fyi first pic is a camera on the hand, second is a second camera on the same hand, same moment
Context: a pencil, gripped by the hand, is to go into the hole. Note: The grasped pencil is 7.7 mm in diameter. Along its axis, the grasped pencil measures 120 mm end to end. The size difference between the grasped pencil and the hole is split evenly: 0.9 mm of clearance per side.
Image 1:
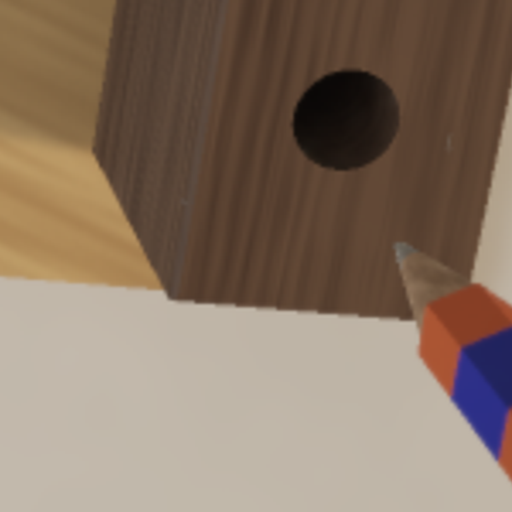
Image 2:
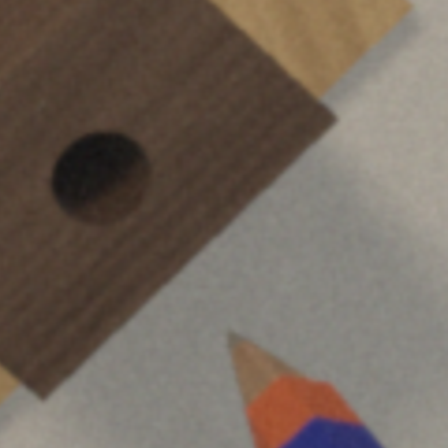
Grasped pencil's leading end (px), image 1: (399, 246)
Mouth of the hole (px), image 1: (346, 120)
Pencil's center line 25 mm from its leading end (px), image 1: (510, 385)
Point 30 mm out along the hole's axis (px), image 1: (454, 252)
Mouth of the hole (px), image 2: (101, 178)
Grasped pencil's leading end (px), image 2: (230, 334)
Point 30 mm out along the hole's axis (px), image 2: (192, 291)
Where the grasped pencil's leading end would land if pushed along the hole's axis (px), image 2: (132, 212)
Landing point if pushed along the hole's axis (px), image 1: (294, 110)
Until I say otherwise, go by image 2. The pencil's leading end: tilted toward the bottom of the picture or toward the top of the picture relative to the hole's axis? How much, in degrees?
Up, 1°
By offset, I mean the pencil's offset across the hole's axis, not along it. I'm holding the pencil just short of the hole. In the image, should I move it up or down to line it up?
up
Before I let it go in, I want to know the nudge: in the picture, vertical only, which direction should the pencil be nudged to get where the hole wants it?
Up
